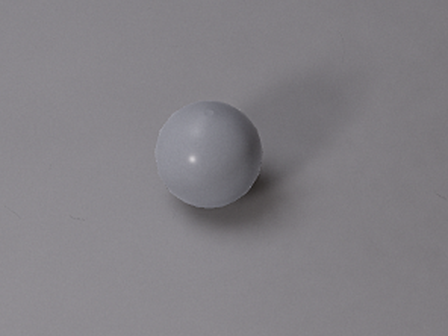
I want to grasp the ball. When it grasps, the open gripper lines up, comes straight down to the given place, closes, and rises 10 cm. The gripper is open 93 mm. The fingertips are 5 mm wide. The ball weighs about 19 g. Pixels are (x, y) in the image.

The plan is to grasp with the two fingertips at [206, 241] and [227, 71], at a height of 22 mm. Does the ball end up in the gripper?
Yes
